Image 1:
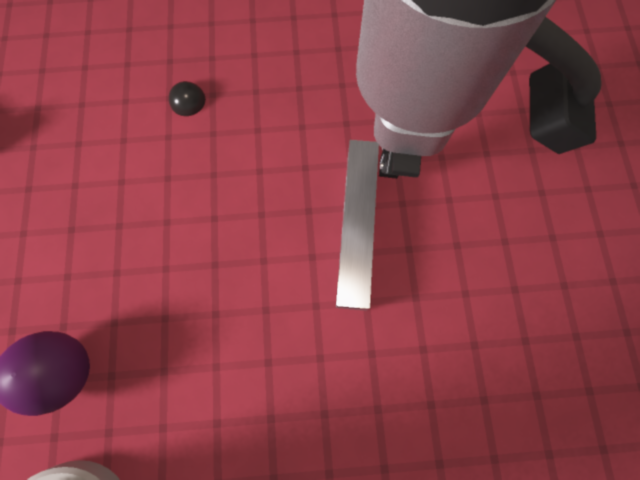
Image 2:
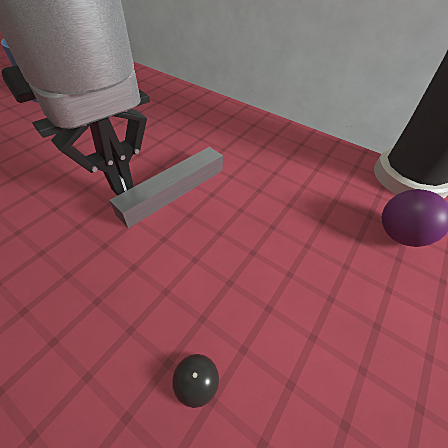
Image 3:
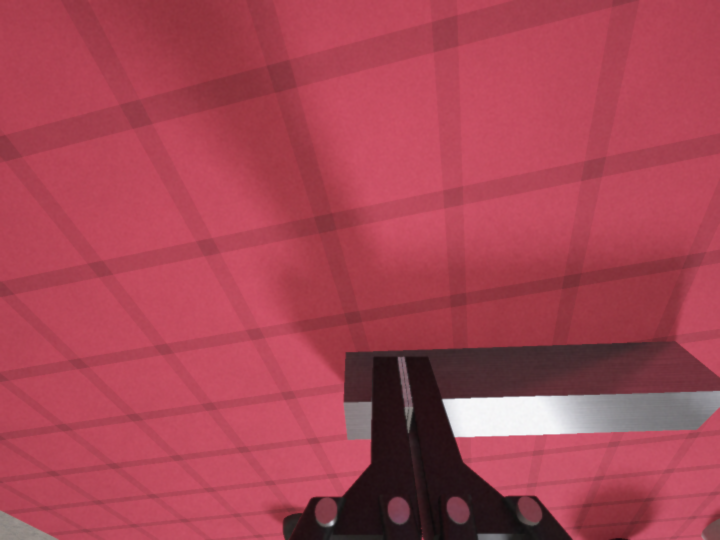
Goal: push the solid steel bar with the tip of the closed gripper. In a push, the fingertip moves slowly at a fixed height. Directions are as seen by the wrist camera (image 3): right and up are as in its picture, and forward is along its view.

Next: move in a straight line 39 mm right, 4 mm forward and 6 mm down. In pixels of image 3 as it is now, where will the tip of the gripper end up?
(506, 383)

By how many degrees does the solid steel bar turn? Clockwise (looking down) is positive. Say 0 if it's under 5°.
0
